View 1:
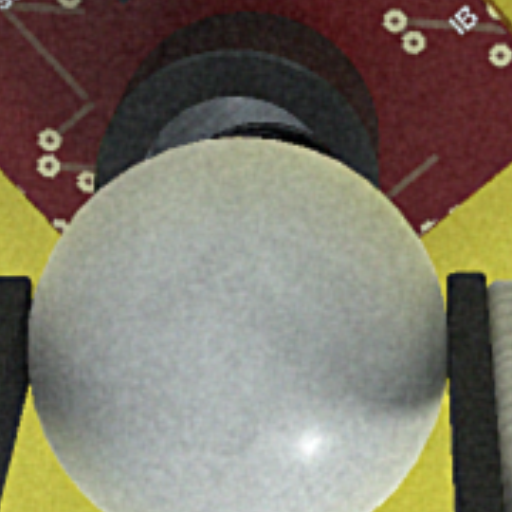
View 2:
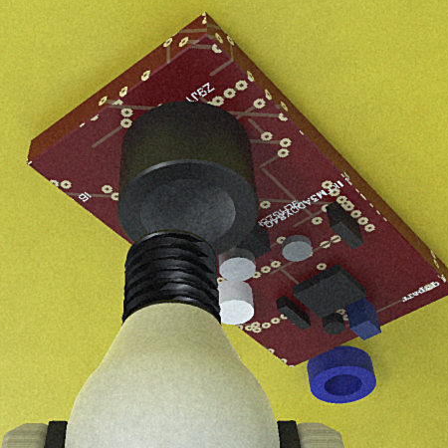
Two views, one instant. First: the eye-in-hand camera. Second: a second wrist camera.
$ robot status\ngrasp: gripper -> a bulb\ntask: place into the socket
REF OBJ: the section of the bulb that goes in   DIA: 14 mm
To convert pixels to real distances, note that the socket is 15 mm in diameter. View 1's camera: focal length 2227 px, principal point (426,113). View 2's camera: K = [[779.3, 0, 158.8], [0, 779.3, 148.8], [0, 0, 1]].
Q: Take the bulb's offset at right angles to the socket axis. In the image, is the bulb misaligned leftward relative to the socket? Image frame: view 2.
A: Yes
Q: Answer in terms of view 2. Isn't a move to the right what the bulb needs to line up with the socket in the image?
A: Yes
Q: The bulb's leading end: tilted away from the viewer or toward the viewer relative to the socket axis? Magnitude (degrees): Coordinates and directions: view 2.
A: 0.0°
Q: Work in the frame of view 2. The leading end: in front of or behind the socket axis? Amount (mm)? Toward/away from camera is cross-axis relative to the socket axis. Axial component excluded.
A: 1.0 mm behind
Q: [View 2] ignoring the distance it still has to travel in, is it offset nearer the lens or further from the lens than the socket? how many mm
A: further from the lens, 1.0 mm
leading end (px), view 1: (265,207)
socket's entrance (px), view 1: (236,189)
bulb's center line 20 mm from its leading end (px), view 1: (249,294)
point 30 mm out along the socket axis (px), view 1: (206,317)
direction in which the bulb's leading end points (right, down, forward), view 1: [-0.02, -0.24, 0.97]
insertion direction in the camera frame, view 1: [-0.02, -0.24, 0.97]
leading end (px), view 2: (171,258)
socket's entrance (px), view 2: (187,214)
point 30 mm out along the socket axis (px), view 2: (192,379)
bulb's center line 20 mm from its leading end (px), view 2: (171,373)
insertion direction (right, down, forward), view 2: [0.01, -0.64, 0.77]
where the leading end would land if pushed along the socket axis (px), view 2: (170,218)
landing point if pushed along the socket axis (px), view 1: (270,176)
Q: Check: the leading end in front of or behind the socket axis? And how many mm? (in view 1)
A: 1.6 mm in front
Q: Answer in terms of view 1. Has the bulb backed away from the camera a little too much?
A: No
